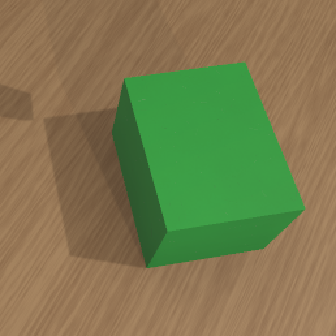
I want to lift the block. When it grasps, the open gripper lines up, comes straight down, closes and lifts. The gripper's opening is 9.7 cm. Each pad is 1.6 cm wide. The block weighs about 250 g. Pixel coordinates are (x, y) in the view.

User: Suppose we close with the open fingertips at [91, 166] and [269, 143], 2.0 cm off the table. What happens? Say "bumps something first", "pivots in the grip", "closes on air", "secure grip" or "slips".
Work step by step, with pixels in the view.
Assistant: Way in: clear.
The fingers overlap it by 3.7 cm from their tips.
Width at the pads: 6.2 cm
Once gripped, the pads press on it head-on.
Weight: about 250 g
Center of mass: [195, 165], 1.1 cm horizontally from the middle of where it's gripped
The pads can hold that.
Answer: secure grip
